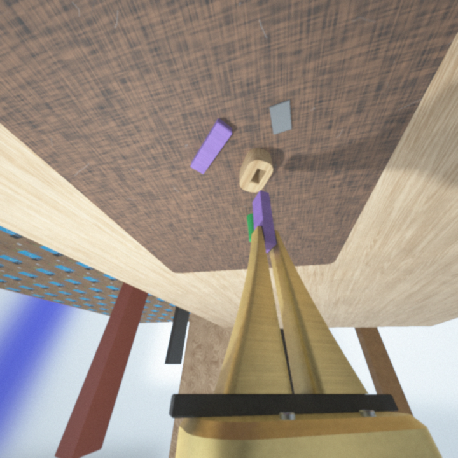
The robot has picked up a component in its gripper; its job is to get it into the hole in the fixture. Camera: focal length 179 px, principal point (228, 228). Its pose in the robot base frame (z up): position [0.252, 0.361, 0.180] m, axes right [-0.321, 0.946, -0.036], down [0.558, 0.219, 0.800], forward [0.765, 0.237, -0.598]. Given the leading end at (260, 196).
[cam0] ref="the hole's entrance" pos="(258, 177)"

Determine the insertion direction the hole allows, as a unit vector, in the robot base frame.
[0.00, 0.00, -1.00]

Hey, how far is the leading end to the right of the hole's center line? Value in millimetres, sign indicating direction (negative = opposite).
0.0

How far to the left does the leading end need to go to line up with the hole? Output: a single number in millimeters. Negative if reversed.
0.0

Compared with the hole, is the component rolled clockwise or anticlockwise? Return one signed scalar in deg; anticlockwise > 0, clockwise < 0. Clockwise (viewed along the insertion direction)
0.0

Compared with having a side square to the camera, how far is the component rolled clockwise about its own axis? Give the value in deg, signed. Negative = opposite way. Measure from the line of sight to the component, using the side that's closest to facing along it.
30.8

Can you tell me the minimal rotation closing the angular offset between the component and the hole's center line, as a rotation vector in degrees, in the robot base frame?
[0, 0, 0]

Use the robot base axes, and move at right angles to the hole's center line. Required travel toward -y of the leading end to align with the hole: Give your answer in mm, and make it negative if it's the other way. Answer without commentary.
-0.1

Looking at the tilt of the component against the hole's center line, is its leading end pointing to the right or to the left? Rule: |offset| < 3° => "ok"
ok

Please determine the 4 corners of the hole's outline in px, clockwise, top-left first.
(257, 169), (266, 171), (259, 184), (250, 181)

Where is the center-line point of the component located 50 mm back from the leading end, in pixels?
(264, 241)

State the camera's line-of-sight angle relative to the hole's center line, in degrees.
37.5°

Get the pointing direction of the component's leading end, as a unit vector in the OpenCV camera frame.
[0.04, -0.80, 0.60]

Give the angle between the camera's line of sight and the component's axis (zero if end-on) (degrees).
43.5°

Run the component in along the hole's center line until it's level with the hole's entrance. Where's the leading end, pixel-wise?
(258, 176)
